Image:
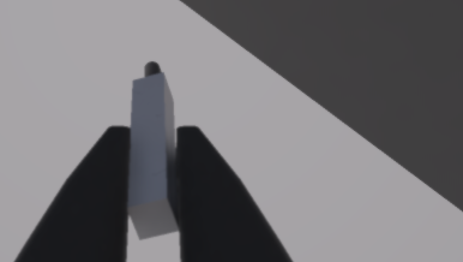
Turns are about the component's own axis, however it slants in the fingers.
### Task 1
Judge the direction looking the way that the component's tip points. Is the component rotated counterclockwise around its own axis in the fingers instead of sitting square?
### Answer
Yes
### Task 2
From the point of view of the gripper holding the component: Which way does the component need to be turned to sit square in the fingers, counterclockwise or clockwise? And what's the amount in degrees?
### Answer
Clockwise, 17°
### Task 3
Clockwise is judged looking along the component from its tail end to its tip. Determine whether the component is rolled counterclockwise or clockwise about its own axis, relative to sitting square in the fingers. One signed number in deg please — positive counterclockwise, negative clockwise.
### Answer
17
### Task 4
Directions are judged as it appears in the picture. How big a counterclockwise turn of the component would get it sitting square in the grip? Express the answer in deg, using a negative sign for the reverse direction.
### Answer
-17
